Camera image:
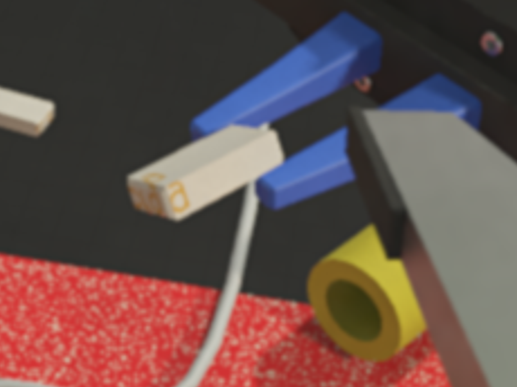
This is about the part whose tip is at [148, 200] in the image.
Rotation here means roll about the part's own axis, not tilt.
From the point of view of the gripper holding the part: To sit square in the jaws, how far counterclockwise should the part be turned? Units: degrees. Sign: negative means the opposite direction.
29
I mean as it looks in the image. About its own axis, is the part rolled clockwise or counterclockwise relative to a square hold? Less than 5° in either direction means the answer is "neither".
counterclockwise
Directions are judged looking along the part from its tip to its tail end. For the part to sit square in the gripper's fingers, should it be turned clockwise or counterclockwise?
clockwise
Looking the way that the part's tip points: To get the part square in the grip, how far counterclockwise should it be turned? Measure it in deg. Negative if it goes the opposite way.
29
